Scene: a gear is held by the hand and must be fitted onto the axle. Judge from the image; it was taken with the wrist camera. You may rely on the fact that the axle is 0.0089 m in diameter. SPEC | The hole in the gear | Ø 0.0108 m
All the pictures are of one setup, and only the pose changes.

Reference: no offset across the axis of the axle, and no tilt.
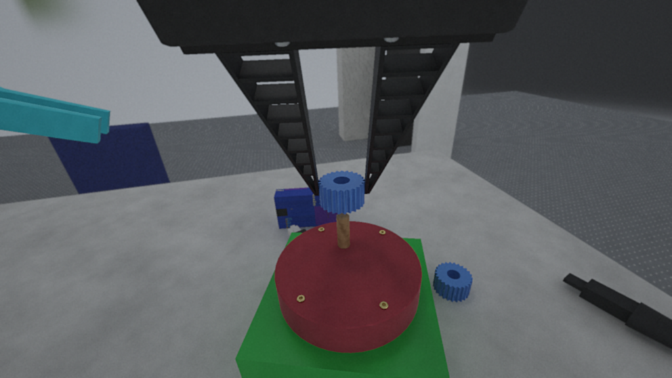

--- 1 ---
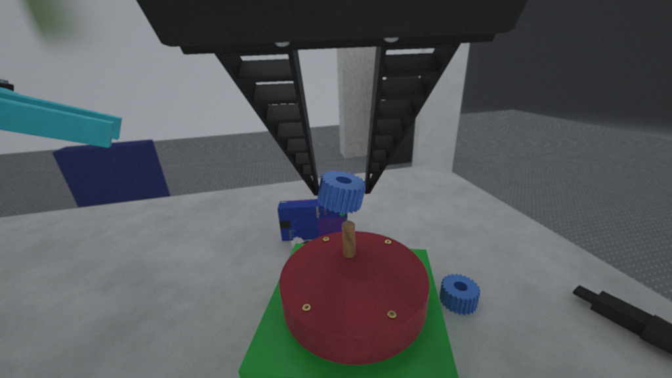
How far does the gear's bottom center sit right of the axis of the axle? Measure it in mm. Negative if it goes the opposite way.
-5.7
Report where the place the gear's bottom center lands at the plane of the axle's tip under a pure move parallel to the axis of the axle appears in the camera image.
(340, 221)

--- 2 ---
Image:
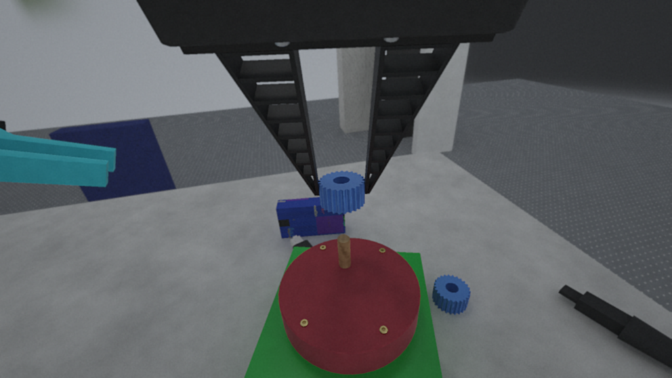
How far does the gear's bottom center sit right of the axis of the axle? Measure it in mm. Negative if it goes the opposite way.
0.6
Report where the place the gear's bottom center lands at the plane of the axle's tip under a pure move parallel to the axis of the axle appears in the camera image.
(344, 233)

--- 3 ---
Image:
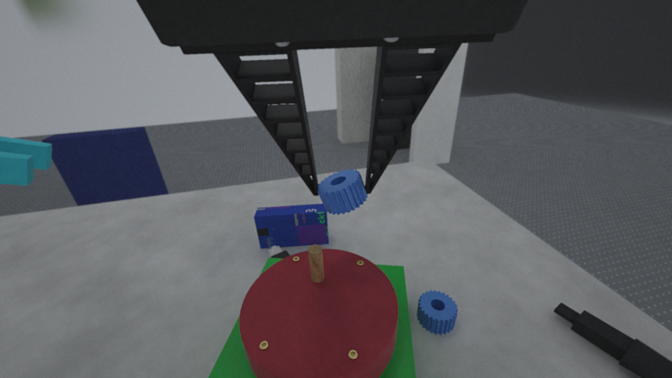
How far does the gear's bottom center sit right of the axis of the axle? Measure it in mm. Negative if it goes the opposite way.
22.1
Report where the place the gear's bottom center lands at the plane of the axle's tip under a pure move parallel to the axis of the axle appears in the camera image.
(347, 227)

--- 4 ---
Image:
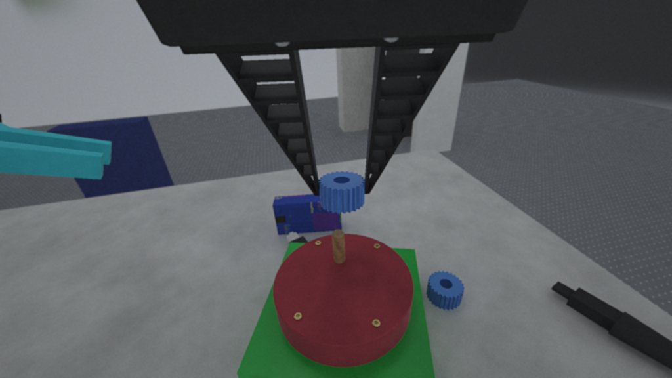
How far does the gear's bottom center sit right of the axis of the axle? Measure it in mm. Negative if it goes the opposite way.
3.8
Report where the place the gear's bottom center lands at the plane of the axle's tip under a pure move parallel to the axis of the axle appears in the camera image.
(343, 231)

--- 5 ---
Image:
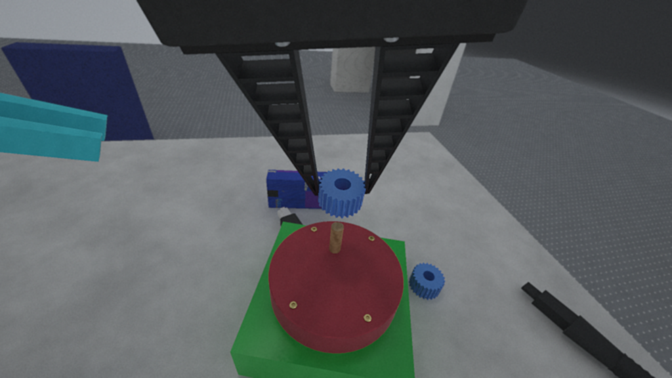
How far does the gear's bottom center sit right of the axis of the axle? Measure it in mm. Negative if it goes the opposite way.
-0.3
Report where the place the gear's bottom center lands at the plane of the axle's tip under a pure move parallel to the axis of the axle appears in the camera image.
(337, 222)

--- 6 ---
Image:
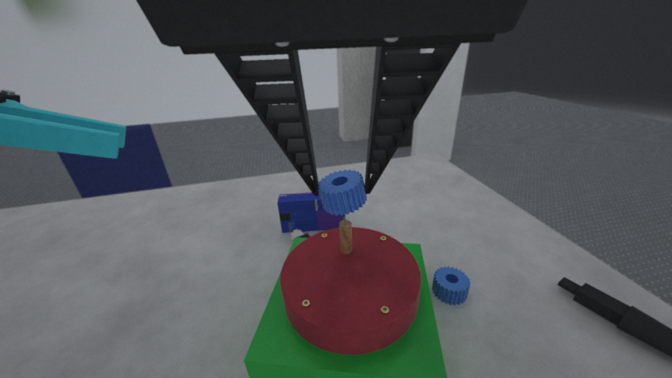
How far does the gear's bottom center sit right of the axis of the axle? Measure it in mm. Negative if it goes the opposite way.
0.2
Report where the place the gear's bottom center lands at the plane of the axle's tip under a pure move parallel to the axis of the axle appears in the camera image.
(345, 225)

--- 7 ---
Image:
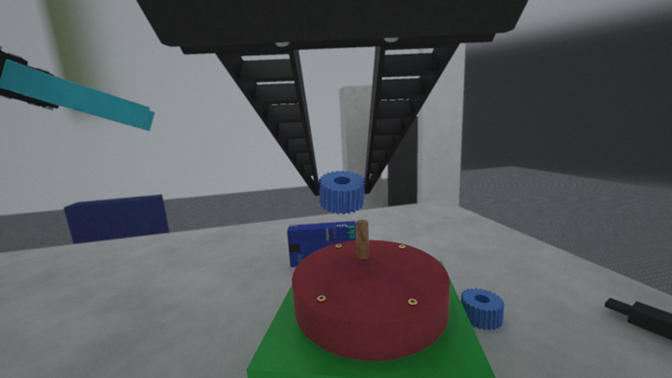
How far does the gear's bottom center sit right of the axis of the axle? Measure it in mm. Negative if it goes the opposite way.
-12.9
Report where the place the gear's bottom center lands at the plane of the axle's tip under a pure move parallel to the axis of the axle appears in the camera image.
(342, 222)
